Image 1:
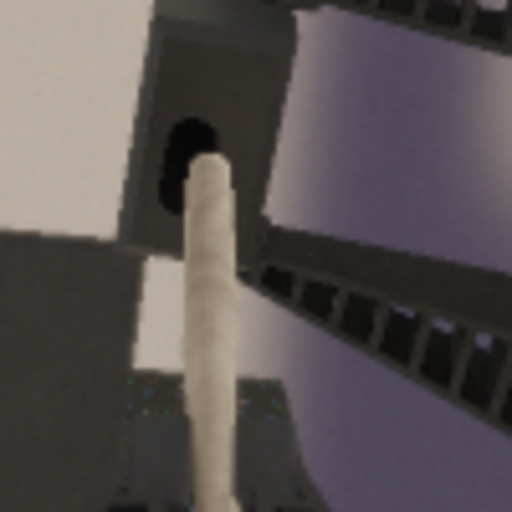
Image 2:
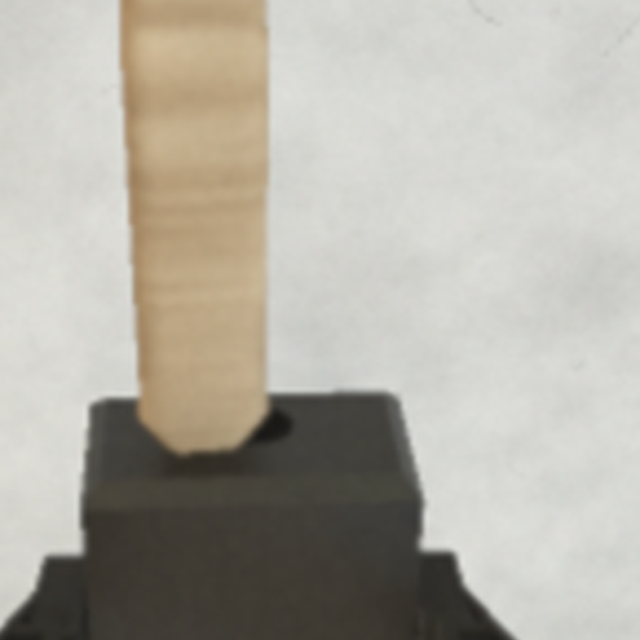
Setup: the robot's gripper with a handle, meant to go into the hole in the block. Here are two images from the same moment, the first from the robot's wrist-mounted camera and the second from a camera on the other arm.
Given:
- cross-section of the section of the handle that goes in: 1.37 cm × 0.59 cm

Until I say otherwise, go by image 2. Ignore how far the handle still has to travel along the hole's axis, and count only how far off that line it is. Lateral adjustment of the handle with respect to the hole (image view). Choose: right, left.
Right

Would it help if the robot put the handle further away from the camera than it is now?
Yes

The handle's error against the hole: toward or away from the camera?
Toward

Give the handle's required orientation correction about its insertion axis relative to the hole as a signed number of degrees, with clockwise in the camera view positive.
5°
